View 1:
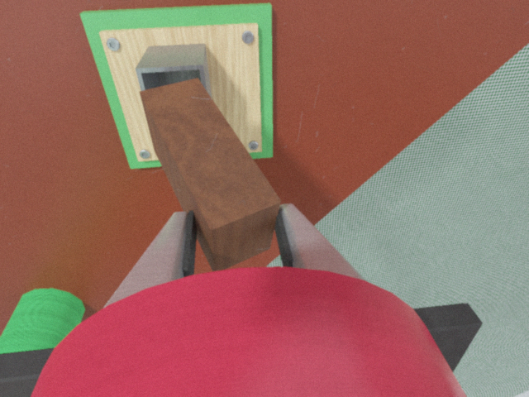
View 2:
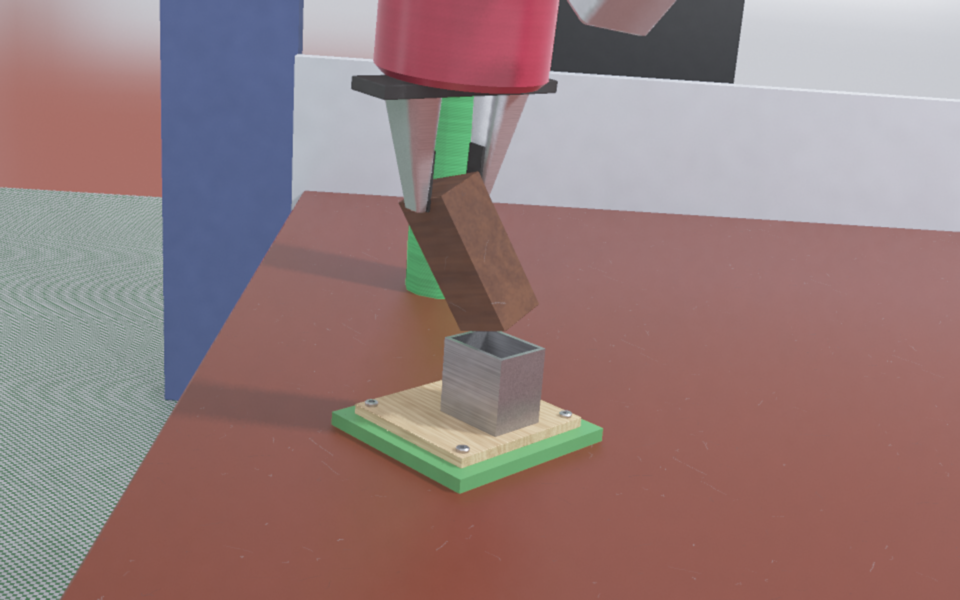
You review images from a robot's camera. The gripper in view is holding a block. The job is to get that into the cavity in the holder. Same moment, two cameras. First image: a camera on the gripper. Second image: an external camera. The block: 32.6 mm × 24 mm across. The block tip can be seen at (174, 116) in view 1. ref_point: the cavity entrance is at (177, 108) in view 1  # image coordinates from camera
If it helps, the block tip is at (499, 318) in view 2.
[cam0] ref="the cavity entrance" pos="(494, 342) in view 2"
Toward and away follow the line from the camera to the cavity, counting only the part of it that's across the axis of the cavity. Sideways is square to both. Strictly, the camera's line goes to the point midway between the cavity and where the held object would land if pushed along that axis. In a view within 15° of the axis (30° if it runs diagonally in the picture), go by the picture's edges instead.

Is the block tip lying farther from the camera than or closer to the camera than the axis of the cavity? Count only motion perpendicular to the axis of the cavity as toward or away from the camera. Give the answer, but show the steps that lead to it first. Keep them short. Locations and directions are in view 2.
View 2: leading end at (499, 318), cavity at (494, 342)
View 1: leading end at (174, 116), cavity at (177, 108)
Let g be the gap along the axis, d the offset away from view 2's camera, and s the offset to the right in view 2
s ≈ 1.3 mm
In view 2 it looks 11.7 mm out along the axis: 0.95 g + 0.33 d = 11.7
In view 1 it looks 3.6 mm out along the axis: 0.4 g + 0.83 d - 0.39 s = 3.6
Solving: g = 12.7 mm, d = -1.2 mm
So: Closer

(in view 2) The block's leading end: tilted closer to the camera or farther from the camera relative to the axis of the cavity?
Farther

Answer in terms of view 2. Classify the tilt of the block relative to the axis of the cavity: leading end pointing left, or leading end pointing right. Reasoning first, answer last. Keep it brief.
Leading end at (499, 318)
50 mm back along its center line: (455, 223)
If it were straight, that would be at (507, 213)
The difference has a component of 51.8 px left
At about 2.21 px/mm, that's 51.8 / 2.21 = 23.4 mm
Its back end leans asin(23.4 / 50) = 28° that way, so its leading end points right
So: Right

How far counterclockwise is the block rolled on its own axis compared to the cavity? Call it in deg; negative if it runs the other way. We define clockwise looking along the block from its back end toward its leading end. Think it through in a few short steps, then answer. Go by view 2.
Across its leading end, its midline runs from (482, 331) to (516, 304)
Matched to the cavity, that would run from (482, 331) to (515, 304)
So it's rolled about 1° clockwise
So: -1
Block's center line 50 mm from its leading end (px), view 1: (222, 200)
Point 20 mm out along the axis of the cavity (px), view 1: (173, 127)
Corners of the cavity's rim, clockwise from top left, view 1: (140, 73), (199, 69), (209, 138), (158, 142)
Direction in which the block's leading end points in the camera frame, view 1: [-0.48, -0.74, 0.47]
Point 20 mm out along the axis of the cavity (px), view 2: (498, 302)
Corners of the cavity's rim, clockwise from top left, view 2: (450, 337), (488, 328), (539, 348), (501, 358)
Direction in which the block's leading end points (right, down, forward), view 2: [0.41, 0.86, 0.31]
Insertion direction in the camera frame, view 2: [-0.07, 0.95, 0.29]
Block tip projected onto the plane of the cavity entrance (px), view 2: (497, 343)
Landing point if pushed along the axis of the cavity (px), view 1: (176, 104)

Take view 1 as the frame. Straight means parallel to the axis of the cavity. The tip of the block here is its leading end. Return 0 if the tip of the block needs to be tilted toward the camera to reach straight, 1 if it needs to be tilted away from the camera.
1

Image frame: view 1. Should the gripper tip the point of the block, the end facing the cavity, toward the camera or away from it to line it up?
Away from it
